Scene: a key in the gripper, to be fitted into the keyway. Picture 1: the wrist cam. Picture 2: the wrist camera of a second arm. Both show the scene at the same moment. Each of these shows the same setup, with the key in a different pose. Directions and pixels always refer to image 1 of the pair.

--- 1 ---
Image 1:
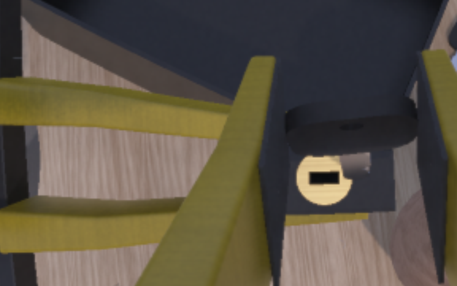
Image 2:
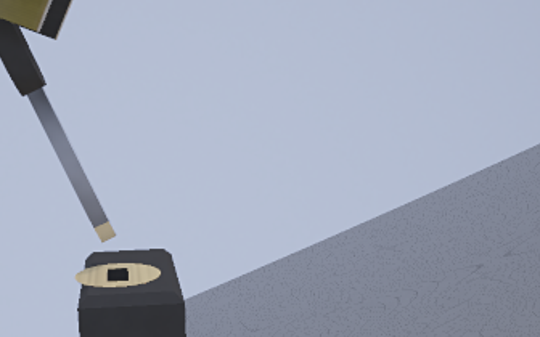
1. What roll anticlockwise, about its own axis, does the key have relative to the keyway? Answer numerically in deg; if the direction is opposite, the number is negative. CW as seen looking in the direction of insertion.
4

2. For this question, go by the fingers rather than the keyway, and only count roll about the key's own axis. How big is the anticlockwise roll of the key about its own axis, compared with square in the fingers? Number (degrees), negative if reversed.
4

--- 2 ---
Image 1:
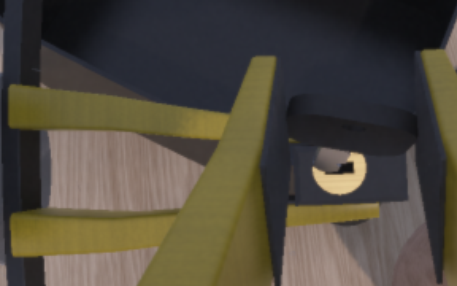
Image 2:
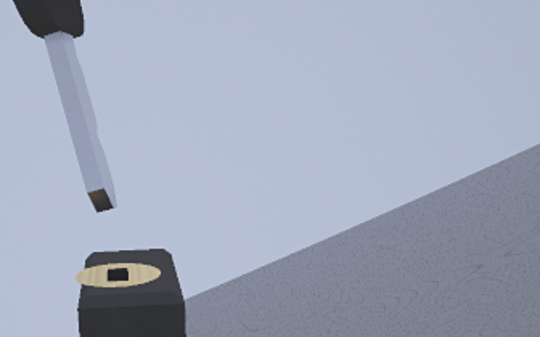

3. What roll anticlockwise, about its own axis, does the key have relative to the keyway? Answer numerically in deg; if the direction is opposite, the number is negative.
-12

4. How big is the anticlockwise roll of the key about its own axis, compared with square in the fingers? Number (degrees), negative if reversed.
-11

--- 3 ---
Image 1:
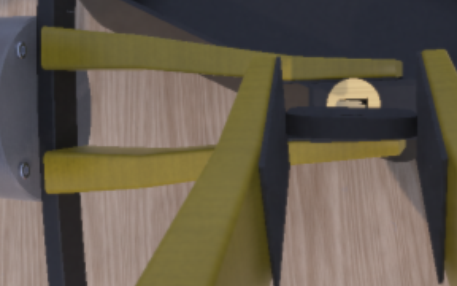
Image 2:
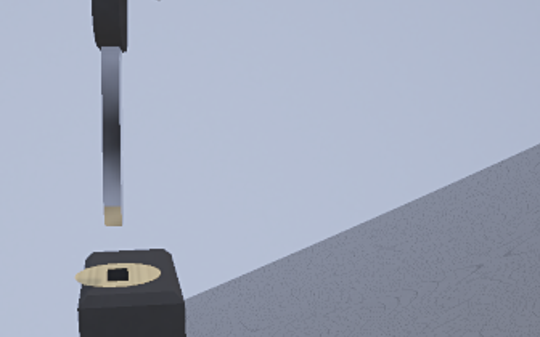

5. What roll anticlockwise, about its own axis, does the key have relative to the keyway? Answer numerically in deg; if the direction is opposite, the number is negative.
-4

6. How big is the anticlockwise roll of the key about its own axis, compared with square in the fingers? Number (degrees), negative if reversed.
-4

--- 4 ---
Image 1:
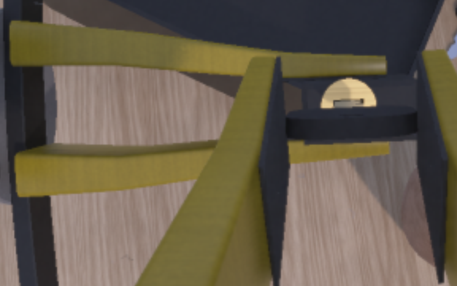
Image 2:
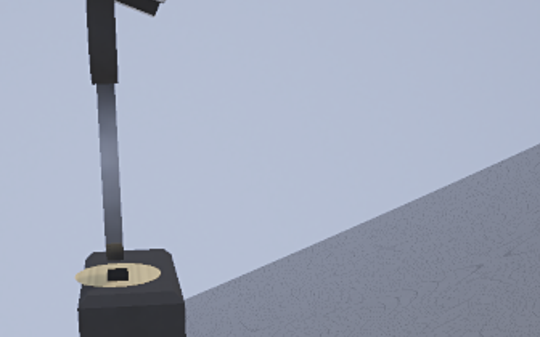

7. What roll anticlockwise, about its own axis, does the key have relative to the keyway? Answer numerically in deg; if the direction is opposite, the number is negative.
0

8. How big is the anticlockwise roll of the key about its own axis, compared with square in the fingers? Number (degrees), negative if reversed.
0
